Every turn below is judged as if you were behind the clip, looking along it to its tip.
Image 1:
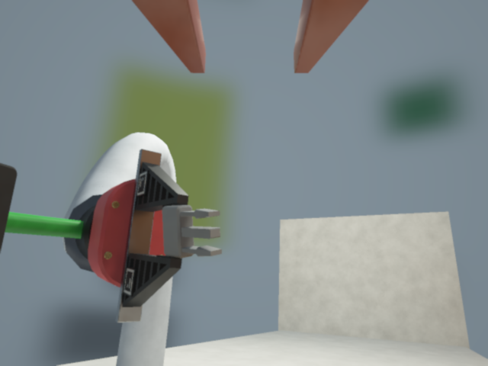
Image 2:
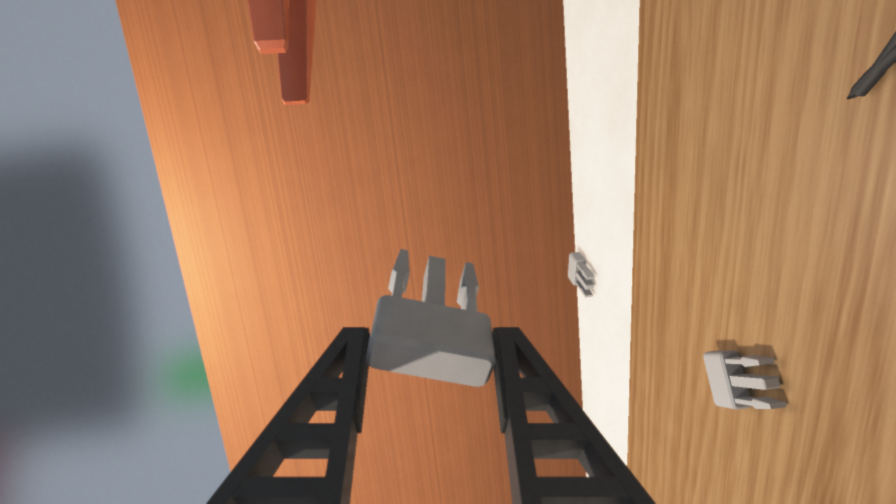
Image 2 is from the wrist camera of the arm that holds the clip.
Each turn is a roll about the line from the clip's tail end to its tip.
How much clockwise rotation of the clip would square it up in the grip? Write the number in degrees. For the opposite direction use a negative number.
-12.2

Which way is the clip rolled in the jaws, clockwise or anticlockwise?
clockwise
